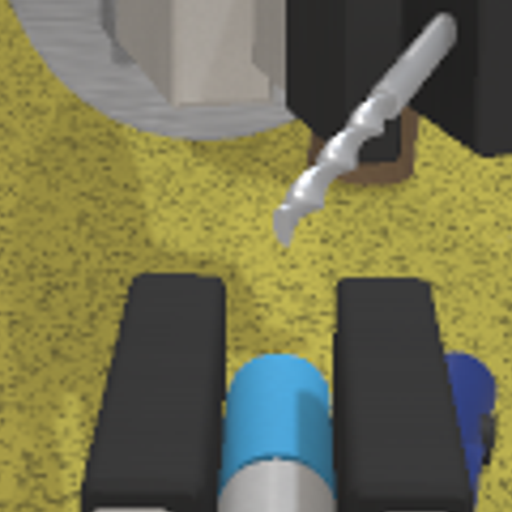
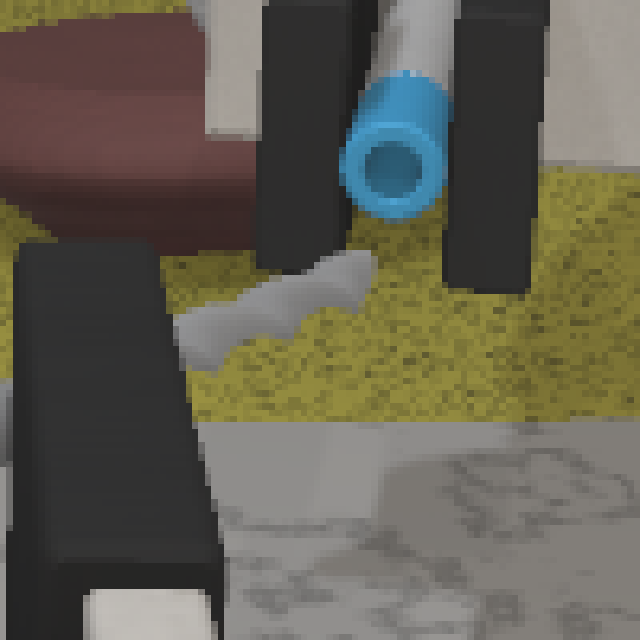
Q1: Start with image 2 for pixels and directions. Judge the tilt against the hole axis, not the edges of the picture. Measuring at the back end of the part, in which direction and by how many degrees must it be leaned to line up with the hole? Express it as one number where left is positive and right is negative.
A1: -21°
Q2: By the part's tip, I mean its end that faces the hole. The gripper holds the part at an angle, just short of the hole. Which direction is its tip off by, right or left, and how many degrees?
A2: Right, 21 degrees
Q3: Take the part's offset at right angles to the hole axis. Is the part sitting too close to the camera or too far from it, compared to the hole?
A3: Too close
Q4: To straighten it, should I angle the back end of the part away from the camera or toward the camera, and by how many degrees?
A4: Away from the camera, 2 degrees
